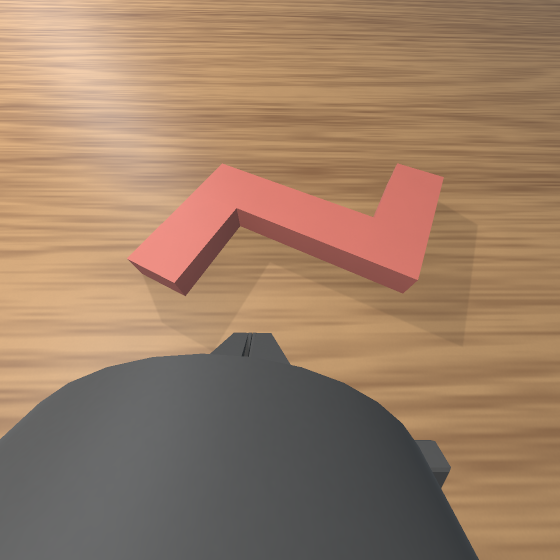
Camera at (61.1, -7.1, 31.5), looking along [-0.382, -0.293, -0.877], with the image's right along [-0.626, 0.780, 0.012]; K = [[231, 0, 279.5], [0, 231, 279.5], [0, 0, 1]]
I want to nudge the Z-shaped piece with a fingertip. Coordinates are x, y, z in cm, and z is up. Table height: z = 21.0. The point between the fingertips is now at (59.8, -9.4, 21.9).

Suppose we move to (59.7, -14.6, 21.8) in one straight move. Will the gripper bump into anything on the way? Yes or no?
Yes
